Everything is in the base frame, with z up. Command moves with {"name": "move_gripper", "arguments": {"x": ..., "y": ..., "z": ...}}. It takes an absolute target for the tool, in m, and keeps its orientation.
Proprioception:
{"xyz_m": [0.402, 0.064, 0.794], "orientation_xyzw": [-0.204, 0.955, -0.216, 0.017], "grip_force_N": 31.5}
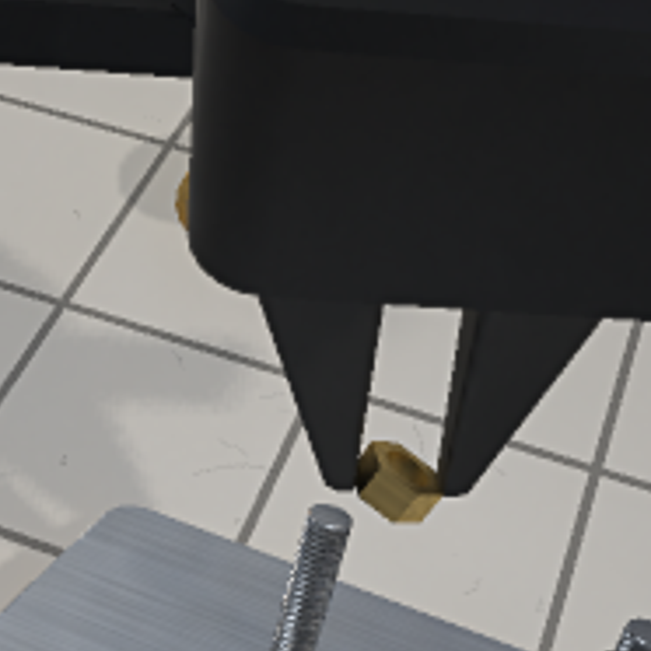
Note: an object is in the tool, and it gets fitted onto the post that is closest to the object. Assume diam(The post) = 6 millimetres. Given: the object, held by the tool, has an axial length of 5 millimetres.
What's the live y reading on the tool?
0.064 m
